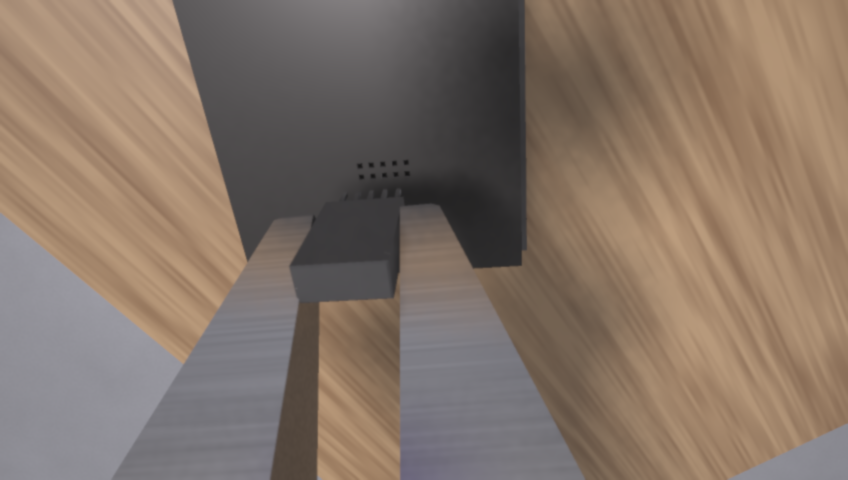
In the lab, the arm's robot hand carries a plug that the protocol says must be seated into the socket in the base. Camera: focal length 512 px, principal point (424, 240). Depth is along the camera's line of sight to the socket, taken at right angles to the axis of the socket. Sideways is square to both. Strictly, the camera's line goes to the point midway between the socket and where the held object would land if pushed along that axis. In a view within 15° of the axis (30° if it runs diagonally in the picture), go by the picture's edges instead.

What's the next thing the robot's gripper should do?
It's lined up and straight, so slide it straight in.

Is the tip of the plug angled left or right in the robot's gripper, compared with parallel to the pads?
right
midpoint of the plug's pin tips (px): (373, 198)
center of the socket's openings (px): (383, 170)
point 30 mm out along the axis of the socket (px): (360, 229)
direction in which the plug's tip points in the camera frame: [0.05, -0.46, 0.89]

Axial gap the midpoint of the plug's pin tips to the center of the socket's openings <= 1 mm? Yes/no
no
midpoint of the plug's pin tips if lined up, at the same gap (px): (372, 198)
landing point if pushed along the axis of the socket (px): (383, 170)
